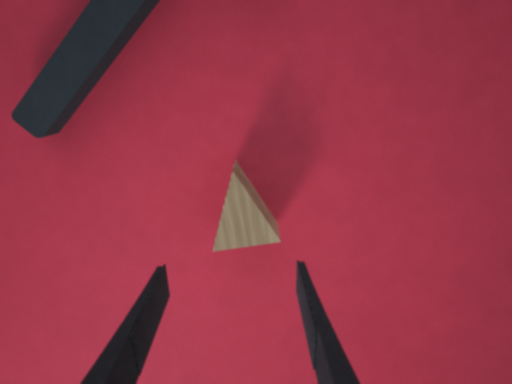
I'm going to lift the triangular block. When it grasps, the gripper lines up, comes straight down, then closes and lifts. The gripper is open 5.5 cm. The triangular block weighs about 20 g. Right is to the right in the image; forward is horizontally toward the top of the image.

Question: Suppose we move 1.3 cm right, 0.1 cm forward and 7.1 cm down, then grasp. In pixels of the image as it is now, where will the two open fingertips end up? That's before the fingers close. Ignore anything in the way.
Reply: [216, 211] and [301, 209]

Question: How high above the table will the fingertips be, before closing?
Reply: 2.2 cm

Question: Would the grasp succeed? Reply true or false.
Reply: true

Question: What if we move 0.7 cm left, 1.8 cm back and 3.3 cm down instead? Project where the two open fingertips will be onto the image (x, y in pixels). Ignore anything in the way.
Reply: [173, 271] and [274, 268]

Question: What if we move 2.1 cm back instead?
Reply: [172, 319] and [294, 315]
